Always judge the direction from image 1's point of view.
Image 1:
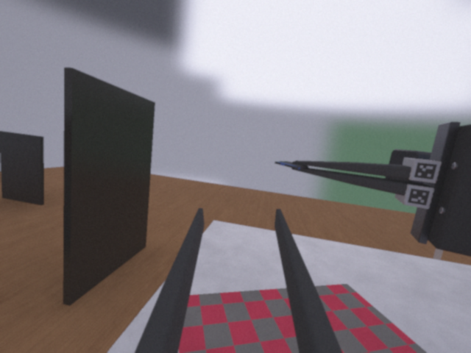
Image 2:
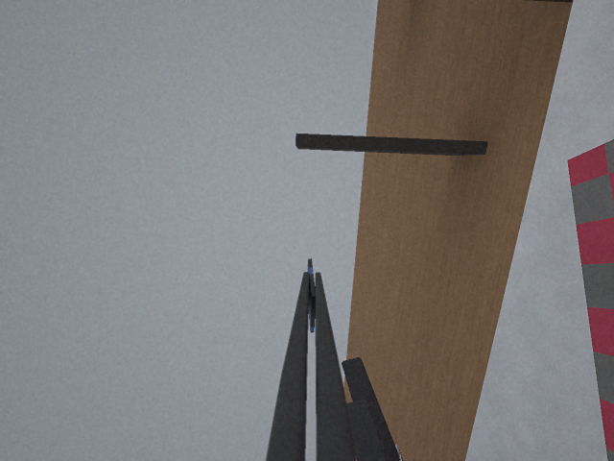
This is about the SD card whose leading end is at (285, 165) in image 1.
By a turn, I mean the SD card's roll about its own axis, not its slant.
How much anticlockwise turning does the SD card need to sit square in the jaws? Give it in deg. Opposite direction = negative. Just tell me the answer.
+5.1
